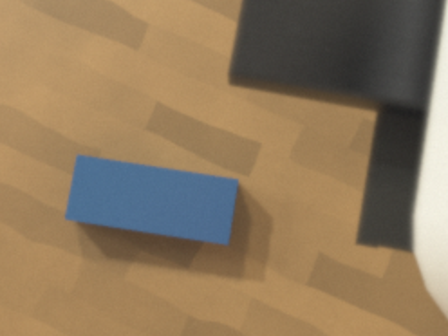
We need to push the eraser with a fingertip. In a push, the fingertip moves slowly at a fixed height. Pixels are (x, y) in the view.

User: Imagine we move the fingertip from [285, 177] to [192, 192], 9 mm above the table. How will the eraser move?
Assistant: It slides along with almost no turn.
